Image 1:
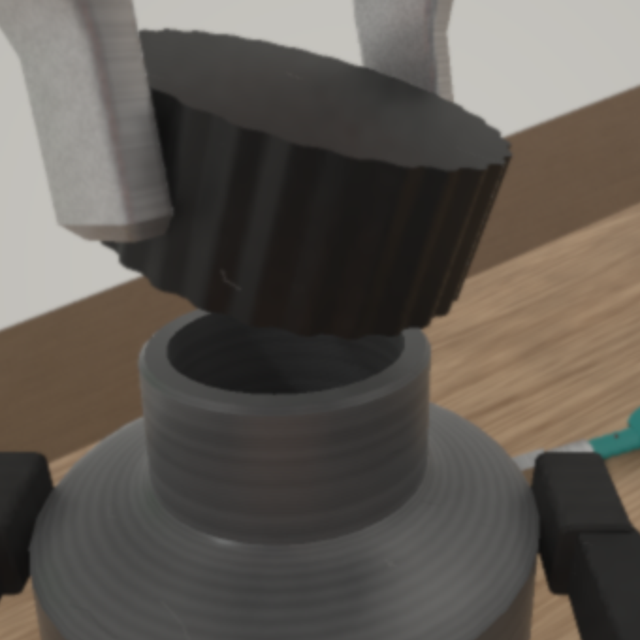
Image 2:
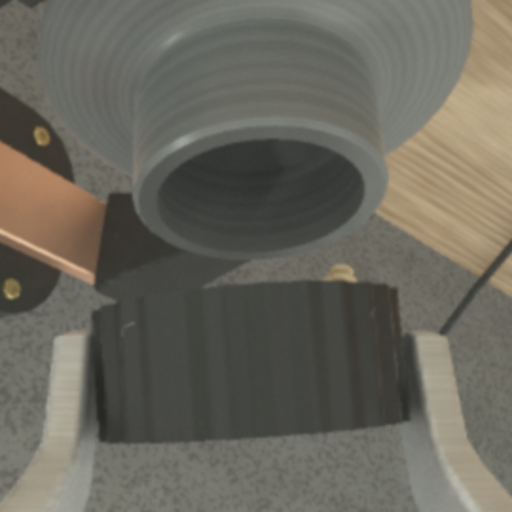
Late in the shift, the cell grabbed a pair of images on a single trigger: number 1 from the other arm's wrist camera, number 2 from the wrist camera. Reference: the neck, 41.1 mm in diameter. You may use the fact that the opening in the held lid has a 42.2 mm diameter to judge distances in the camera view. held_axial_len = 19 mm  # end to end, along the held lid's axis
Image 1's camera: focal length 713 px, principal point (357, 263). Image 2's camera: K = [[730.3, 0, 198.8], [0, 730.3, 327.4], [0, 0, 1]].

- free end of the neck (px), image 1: (287, 339)
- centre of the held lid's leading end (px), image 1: (284, 234)
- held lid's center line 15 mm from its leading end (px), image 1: (311, 124)
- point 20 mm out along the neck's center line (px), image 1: (283, 202)
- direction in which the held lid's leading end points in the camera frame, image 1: [-0.26, 0.87, 0.42]
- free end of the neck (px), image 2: (259, 203)
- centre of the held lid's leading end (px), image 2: (242, 305)
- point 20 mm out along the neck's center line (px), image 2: (267, 315)
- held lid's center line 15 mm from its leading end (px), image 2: (250, 401)
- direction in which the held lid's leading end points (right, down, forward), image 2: [-0.07, -0.99, 0.09]
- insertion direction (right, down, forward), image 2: [-0.02, -0.92, 0.38]
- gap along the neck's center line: 16.8 mm
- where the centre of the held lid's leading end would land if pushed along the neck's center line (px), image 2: (238, 214)
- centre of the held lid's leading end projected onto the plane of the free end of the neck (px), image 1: (288, 353)
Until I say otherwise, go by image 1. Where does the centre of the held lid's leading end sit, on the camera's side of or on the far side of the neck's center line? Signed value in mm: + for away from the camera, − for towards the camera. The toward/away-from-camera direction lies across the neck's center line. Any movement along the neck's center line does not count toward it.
-4.7
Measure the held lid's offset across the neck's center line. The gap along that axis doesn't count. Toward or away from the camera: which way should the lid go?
Away from the camera
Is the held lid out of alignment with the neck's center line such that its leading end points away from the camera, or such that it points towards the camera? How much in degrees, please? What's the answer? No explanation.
away, 10 deg
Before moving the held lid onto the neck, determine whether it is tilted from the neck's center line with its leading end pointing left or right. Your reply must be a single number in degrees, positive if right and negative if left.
-14
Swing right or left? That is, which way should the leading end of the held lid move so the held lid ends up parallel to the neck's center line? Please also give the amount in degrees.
right, 14 deg
